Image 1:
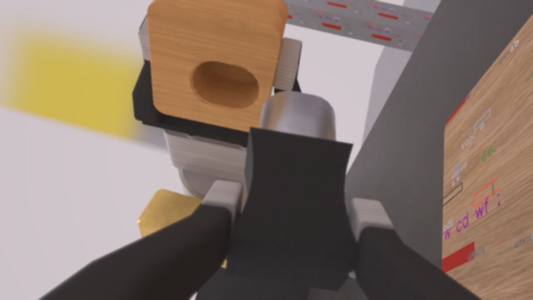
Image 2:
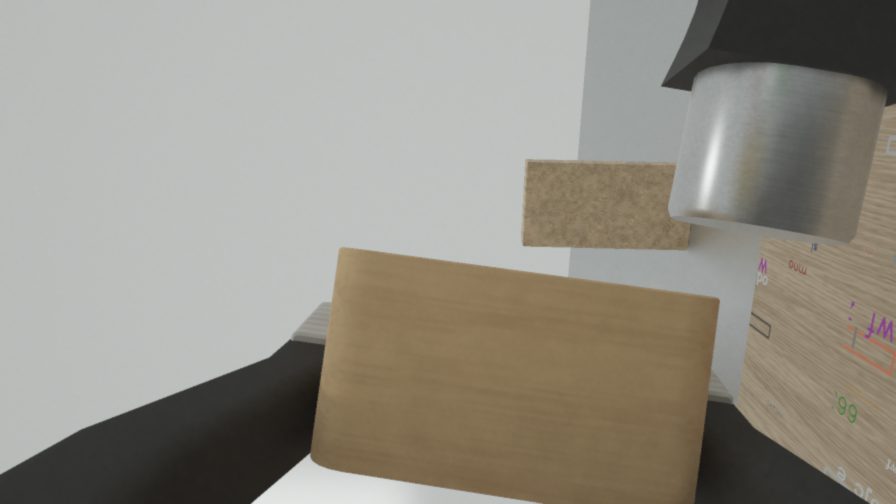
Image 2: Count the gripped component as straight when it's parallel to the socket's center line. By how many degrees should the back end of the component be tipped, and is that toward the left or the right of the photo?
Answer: 3.8°, toward the left.
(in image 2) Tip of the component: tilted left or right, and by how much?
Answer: Left by 3.8°
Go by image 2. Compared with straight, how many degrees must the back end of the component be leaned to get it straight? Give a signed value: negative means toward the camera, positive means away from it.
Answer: +3.6°
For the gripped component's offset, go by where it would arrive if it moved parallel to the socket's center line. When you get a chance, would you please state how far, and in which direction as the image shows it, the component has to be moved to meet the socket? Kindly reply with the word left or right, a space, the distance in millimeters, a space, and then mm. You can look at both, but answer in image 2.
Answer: left 30.9 mm
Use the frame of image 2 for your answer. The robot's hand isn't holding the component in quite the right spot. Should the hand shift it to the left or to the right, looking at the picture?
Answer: It should shift it to the left.
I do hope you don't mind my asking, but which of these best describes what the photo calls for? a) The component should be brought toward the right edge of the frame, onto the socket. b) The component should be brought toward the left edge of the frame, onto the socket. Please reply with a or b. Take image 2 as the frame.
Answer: b
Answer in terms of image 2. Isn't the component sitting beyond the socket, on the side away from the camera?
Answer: Yes
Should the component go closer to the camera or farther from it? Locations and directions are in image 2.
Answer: Closer
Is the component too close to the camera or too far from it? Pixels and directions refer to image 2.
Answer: Too far
